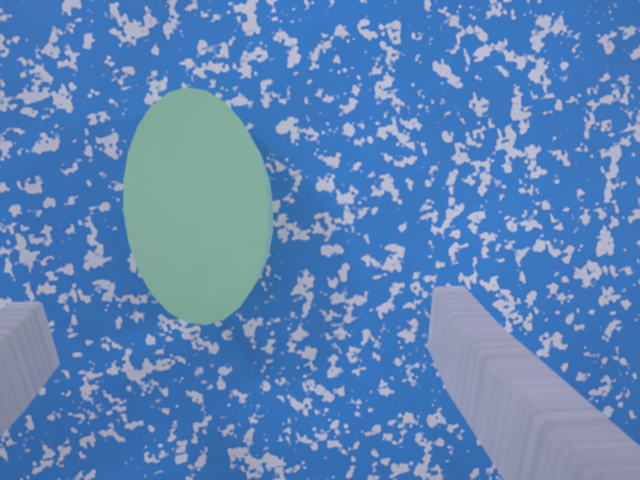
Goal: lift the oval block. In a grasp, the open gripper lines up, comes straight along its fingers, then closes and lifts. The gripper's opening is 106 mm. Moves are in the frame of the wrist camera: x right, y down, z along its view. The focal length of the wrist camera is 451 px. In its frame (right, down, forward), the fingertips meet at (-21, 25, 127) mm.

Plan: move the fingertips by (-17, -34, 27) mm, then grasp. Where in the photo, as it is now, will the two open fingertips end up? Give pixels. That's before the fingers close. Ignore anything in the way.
(48, 215) and (361, 206)

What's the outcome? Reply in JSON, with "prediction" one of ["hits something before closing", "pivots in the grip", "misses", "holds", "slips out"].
{"prediction": "holds"}

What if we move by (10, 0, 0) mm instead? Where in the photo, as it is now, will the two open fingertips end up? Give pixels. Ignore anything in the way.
(88, 334) and (466, 319)

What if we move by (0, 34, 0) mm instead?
(51, 457) and (430, 438)

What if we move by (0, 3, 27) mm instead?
(98, 328) and (411, 315)
